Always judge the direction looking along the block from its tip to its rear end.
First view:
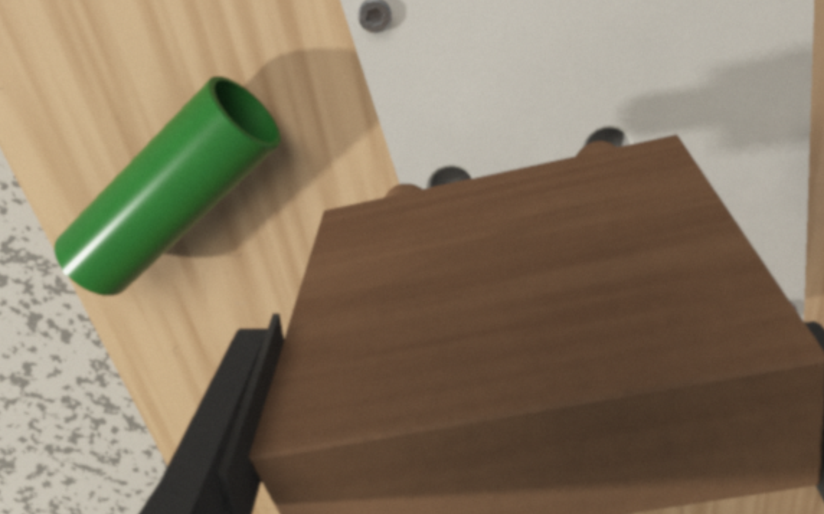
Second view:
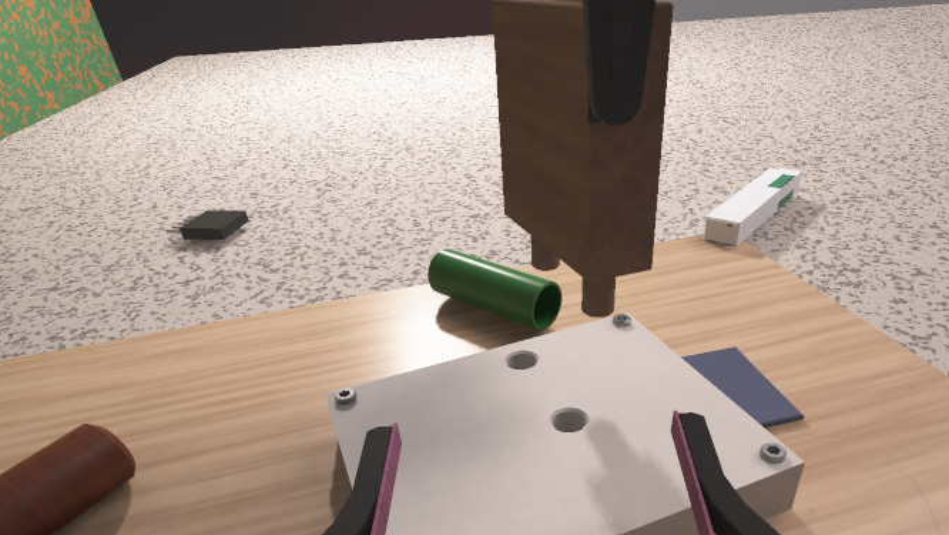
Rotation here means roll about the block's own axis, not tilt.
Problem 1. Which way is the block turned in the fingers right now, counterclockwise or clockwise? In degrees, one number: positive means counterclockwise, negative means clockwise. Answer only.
-12
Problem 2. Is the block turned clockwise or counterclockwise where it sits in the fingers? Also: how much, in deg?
12 deg clockwise
